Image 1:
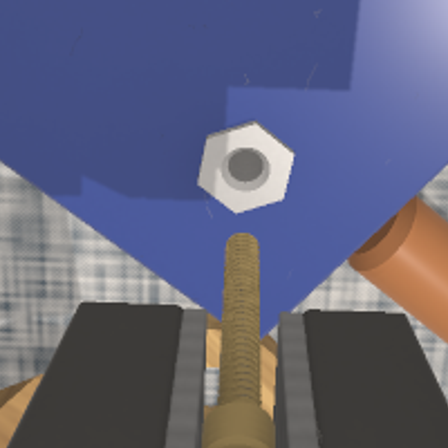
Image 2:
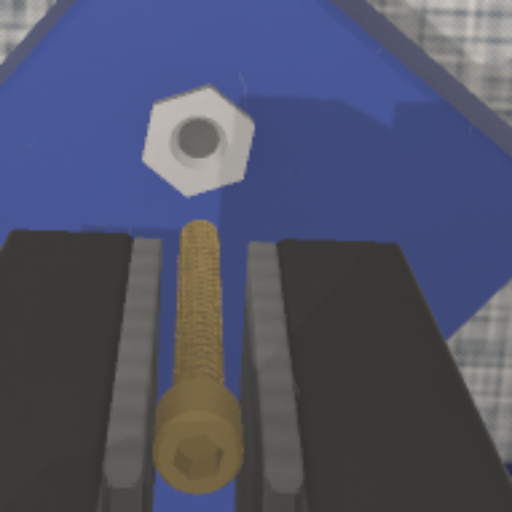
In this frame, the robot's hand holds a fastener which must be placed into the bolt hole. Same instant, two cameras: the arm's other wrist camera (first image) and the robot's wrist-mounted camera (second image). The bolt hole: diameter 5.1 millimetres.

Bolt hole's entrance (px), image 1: (245, 169)

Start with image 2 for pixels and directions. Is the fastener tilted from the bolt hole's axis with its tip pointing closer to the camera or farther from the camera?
Farther

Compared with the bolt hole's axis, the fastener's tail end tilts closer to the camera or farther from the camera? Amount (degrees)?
Closer, 3°
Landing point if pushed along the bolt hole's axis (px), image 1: (242, 166)
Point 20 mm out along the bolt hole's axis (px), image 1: (245, 258)
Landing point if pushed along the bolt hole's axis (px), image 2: (201, 146)
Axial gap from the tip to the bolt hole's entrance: 18 mm
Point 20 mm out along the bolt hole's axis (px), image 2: (195, 242)

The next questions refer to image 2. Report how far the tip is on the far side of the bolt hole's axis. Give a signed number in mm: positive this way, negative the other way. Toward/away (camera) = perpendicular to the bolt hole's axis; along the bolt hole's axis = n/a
0

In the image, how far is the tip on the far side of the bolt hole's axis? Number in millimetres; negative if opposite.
0
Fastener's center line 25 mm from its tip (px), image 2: (198, 432)
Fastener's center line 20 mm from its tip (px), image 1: (239, 391)
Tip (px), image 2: (199, 236)
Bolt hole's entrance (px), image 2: (198, 143)
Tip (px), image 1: (242, 245)

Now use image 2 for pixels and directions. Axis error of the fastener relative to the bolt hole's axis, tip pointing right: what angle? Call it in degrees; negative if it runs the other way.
0

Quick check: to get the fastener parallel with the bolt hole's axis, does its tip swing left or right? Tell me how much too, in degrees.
0°

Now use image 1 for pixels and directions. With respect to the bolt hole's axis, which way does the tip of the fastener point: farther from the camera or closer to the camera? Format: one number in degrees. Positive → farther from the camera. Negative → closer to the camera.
-3

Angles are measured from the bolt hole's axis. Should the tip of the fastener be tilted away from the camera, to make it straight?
Yes
